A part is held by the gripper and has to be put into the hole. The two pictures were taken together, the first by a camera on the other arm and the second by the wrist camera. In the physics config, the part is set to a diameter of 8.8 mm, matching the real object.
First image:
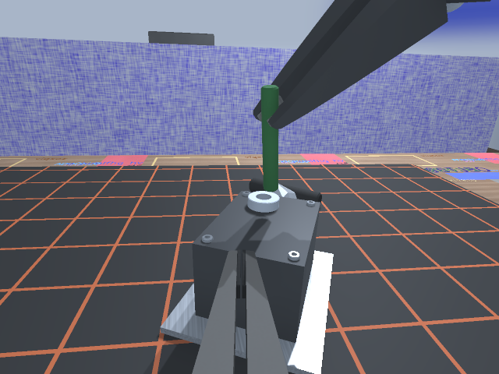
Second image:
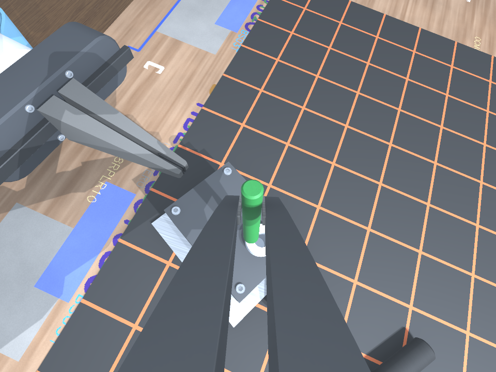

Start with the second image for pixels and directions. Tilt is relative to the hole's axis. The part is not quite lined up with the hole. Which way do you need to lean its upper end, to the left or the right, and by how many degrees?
To the right, 5.5°
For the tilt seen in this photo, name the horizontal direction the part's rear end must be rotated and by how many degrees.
Right, 5.5°
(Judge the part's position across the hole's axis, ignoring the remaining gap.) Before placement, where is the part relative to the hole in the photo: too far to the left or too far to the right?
It's too far to the left.
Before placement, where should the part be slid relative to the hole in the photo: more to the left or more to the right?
It should be slid more to the right.
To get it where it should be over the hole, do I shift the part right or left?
right
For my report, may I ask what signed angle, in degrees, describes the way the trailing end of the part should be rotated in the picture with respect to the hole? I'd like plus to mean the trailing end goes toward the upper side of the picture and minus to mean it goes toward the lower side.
-8.2°
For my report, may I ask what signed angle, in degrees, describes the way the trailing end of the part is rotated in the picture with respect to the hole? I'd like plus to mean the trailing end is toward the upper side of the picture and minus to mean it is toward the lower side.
+8.2°
